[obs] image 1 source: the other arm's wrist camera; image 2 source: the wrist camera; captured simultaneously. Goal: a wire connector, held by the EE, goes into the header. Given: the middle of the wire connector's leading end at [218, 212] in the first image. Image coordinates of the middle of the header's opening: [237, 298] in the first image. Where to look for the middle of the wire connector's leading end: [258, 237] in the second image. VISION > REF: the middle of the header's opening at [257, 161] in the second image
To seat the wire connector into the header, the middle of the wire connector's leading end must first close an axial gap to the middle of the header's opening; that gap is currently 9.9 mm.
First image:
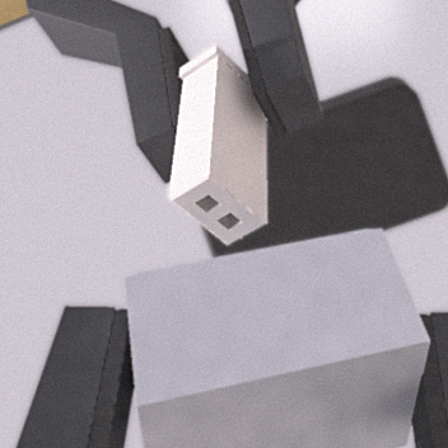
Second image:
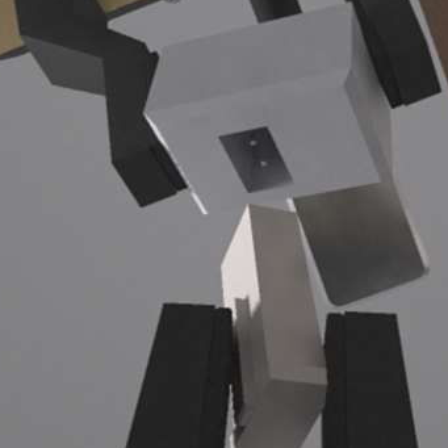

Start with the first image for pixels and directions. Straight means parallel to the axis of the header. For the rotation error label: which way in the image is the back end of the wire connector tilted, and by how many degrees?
Right, 12°
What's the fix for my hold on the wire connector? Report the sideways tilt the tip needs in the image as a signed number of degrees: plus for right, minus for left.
12°
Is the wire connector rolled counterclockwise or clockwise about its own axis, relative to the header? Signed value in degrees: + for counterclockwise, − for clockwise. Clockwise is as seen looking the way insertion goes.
-39
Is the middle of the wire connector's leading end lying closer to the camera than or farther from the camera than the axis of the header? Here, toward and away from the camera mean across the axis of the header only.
Closer
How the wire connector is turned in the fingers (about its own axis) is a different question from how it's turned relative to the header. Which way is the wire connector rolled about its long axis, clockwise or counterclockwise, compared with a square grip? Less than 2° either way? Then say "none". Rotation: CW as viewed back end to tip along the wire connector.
Clockwise
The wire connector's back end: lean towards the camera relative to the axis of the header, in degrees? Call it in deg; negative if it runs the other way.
-3
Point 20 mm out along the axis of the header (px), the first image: [209, 176]
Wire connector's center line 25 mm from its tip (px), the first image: [225, 87]
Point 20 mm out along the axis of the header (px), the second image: [241, 283]
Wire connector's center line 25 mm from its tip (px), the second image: [281, 409]
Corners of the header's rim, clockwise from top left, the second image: [217, 136], [267, 126], [295, 184], [248, 193]
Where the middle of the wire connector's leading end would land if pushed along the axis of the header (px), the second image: [264, 181]
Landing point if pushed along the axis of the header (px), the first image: [233, 277]
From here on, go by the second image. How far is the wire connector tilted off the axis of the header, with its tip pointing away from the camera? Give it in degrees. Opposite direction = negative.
+7
